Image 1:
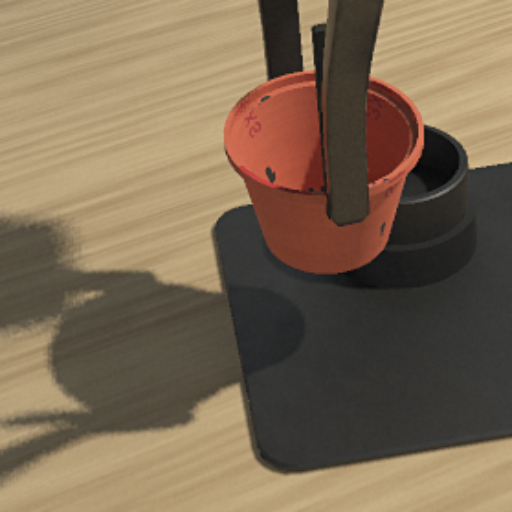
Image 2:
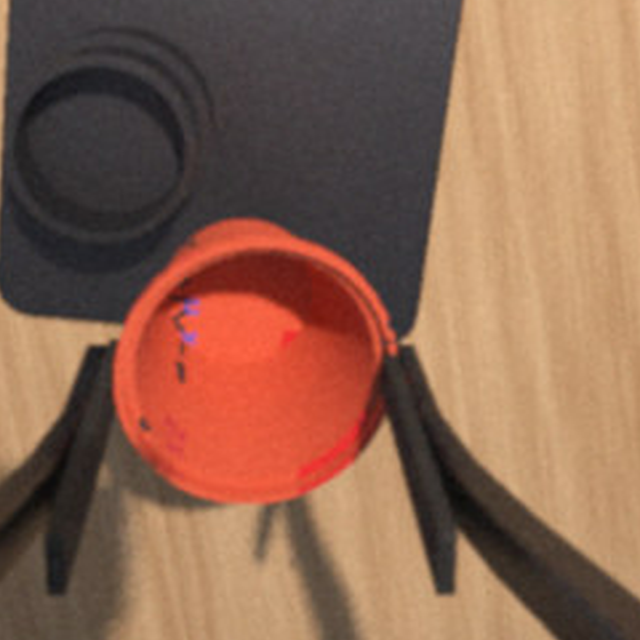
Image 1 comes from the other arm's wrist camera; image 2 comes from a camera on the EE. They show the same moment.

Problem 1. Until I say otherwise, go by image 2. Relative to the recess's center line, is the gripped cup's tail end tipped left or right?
Right
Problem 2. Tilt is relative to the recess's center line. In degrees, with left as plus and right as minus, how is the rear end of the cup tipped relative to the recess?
-5°
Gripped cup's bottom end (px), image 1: [326, 228]
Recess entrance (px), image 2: [99, 151]
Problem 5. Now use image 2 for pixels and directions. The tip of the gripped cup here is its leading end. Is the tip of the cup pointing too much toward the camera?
No
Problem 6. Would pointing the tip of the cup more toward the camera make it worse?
No
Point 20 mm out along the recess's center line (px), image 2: [74, 189]
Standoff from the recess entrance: 4.1 mm
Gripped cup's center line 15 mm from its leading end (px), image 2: [249, 337]
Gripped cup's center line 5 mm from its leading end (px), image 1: [325, 210]
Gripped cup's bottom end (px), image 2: [240, 293]
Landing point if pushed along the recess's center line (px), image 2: [241, 283]
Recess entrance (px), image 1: [395, 159]
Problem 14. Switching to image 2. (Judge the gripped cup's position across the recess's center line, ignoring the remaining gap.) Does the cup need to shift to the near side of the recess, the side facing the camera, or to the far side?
near
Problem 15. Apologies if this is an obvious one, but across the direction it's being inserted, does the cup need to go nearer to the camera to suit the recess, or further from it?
nearer
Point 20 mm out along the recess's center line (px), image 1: [392, 83]
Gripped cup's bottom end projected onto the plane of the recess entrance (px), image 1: [327, 244]
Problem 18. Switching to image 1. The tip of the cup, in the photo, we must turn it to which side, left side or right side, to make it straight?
right
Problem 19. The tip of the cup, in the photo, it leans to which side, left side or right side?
left
